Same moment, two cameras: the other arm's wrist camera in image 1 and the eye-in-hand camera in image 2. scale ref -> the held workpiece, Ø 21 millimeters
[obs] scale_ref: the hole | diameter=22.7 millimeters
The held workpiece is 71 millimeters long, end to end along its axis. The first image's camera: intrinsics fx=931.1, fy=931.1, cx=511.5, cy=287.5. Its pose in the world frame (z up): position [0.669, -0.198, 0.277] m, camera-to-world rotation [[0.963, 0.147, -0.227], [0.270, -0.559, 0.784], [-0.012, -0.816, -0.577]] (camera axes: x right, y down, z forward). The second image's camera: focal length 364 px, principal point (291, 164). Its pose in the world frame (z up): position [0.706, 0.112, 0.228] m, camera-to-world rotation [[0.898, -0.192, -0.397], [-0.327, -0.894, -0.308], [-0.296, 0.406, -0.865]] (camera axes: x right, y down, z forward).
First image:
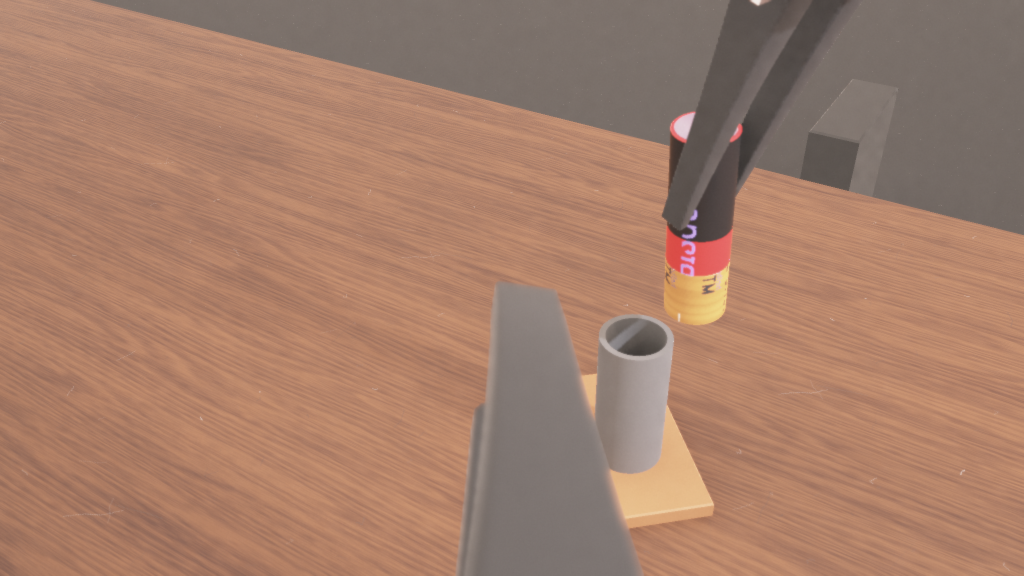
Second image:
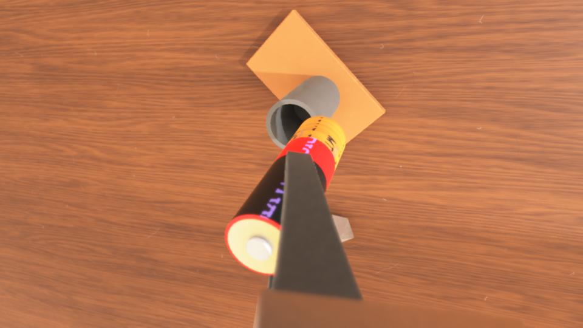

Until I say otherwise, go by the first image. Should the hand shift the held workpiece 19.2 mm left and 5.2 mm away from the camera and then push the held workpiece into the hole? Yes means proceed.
No. Tilt the held workpiece's tail end 3 degrees right and 4 degrees away from the camera, pivoting on its tip. Then make that move, and guide it straight in.
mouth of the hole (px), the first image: (636, 336)
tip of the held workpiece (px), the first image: (694, 305)
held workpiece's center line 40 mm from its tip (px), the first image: (700, 210)
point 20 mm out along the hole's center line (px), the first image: (639, 292)
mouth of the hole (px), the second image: (291, 126)
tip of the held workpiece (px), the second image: (321, 138)
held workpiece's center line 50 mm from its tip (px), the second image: (283, 205)
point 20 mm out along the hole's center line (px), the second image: (278, 140)
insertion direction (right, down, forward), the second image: [0.30, -0.41, 0.86]
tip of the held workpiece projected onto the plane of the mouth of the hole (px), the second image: (331, 123)
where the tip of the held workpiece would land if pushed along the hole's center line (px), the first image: (688, 351)

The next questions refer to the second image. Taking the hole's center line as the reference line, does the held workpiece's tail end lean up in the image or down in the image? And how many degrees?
down, 5 degrees

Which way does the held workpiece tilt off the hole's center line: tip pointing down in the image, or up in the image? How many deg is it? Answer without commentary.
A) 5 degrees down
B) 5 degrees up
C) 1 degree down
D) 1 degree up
B
